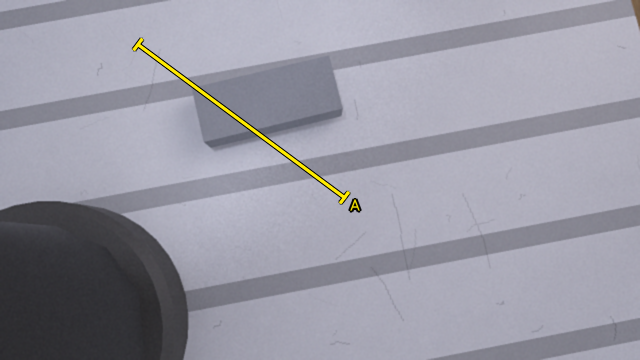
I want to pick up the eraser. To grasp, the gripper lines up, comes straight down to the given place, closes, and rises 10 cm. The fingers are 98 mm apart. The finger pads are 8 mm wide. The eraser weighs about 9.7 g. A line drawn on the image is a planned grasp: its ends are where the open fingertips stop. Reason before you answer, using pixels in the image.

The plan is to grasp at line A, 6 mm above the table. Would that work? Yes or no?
Open fingertips: (137, 44) and (344, 197)
Way in: clear.
The fingers overlap it by 6 mm from their tips.
Width at the pads: 29 mm
Once gripped, the pads press on it about 10° from head-on.
Weight: about 9.7 g
Center of mass: (268, 102), 15 mm horizontally from the middle of where it's gripped
The pads can hold that.
Answer: Yes
